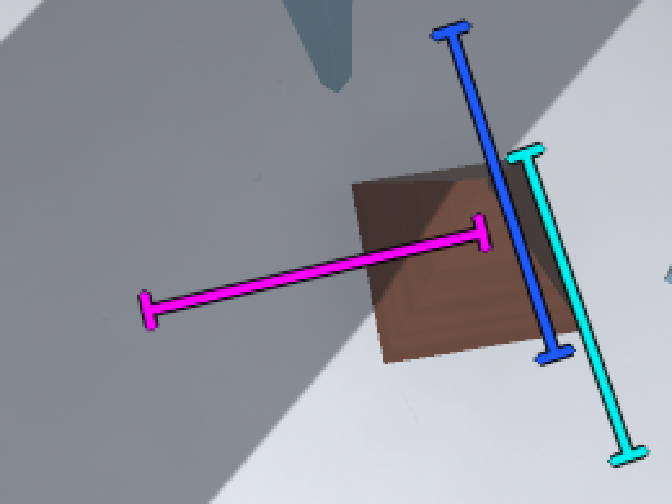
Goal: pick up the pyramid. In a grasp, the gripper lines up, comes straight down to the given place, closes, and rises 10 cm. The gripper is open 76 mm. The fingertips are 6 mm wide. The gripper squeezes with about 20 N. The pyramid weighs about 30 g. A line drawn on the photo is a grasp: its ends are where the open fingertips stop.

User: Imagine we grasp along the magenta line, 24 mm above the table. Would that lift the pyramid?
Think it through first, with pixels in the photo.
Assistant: Open fingertips: [147, 310] and [482, 232]
Way in: a finger hits the pyramid at [496, 198].
Answer: No.
